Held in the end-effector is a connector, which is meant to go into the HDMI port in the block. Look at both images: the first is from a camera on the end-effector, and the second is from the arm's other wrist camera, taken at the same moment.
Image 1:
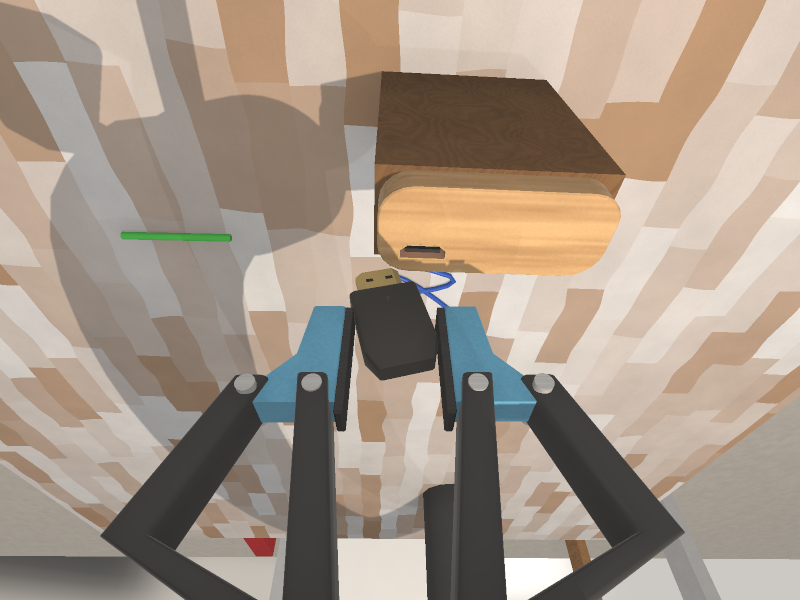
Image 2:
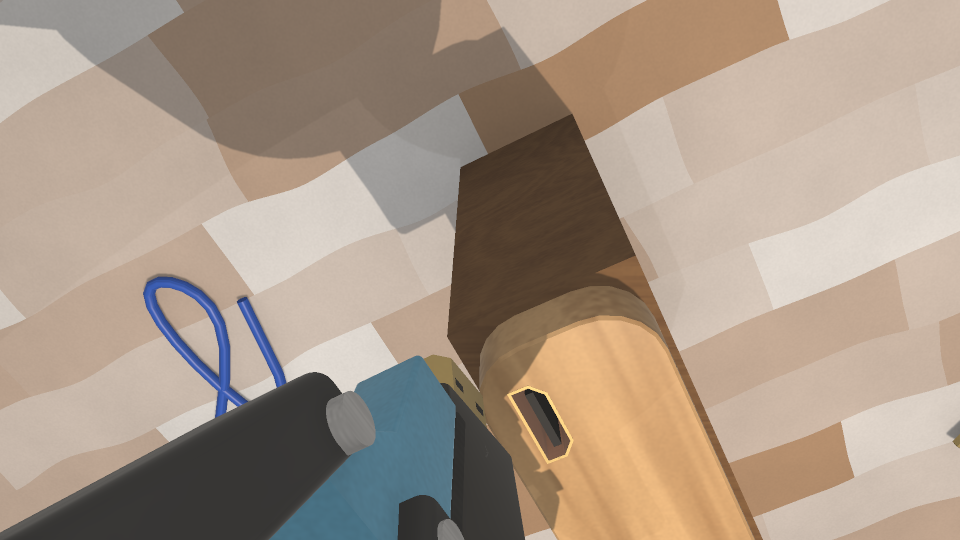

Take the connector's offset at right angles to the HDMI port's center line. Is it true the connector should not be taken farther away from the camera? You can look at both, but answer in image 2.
No

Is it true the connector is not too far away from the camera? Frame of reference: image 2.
Yes

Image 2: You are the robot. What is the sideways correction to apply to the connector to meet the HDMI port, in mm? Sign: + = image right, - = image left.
+14 mm

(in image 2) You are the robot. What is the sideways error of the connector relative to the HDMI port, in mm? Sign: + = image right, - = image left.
-14 mm

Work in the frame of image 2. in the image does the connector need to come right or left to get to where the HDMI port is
right

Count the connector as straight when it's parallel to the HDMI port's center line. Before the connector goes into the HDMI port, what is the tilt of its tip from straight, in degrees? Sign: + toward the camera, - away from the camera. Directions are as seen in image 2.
+13°

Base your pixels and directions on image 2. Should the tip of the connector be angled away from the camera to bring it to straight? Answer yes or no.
yes

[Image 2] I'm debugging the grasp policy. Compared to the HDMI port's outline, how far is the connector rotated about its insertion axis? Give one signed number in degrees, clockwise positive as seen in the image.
-2°

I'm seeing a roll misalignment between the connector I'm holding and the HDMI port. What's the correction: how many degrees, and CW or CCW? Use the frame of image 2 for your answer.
2° CW

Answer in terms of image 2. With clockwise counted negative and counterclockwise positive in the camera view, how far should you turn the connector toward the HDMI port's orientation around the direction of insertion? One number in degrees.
-2°

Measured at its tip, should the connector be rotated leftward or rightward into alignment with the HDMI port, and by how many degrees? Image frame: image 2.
Rightward, 5°

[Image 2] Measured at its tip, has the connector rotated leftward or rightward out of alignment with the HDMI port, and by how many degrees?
Leftward, 5°

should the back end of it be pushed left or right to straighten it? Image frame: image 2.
left
